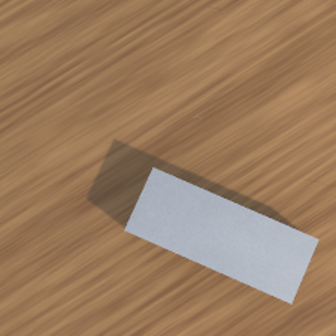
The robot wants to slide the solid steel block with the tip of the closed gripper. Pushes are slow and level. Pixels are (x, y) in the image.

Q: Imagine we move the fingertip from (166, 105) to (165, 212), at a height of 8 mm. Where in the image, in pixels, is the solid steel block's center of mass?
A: (222, 236)

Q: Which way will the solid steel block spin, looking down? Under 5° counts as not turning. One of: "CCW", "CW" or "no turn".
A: CCW
